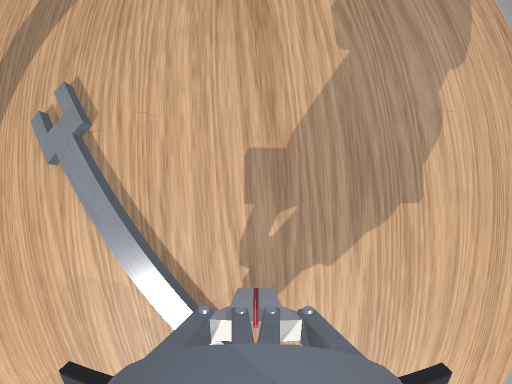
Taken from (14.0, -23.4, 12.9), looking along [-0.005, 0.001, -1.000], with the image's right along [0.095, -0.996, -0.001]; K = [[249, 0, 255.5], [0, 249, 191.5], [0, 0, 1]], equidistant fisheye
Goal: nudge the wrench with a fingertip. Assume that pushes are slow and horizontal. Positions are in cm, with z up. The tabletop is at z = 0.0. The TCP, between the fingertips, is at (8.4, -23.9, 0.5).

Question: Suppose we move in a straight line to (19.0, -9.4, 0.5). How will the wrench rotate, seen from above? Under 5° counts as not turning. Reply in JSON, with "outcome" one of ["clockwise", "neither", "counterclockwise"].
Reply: {"outcome": "counterclockwise"}
